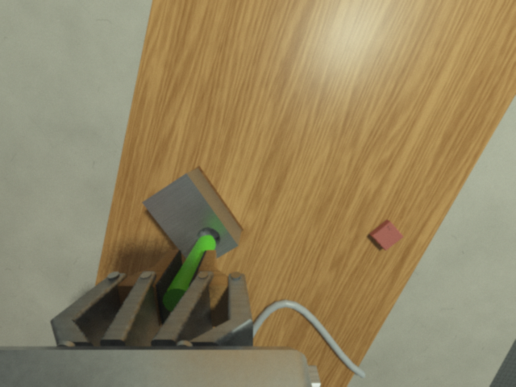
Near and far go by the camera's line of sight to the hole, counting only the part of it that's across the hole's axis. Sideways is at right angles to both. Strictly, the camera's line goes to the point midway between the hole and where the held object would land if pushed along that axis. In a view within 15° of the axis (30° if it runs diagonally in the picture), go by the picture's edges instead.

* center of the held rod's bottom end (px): (209, 239)
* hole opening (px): (208, 238)
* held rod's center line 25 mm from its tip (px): (200, 256)
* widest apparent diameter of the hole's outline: 20 px
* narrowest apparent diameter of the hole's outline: 18 px
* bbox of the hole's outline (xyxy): [198, 229, 218, 247]
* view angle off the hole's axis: 29 degrees
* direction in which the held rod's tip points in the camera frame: [0.00, -0.22, 0.98]
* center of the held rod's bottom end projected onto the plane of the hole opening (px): (209, 239)
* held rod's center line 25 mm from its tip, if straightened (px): (200, 256)
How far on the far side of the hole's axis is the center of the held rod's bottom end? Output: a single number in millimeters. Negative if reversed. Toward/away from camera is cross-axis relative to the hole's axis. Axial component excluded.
0
